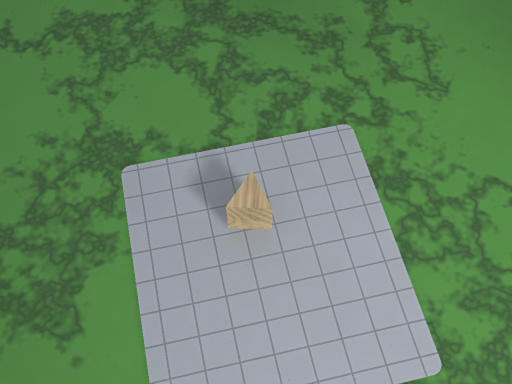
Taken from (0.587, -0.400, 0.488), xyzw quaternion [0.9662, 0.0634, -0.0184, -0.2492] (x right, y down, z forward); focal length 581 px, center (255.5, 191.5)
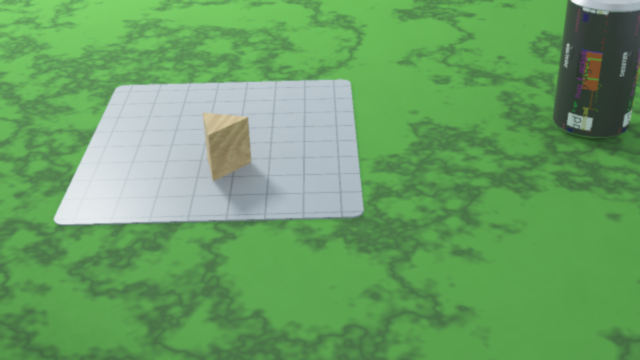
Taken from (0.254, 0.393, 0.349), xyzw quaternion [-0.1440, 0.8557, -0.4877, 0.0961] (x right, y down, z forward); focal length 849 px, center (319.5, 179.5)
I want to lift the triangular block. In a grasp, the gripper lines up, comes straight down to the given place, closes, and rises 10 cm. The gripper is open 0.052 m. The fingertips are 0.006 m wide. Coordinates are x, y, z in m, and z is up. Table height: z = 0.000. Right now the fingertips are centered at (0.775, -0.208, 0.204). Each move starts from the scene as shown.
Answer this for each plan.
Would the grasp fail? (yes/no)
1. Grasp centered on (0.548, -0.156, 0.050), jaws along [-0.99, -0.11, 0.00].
yes
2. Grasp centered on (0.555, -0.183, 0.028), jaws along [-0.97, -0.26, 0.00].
yes
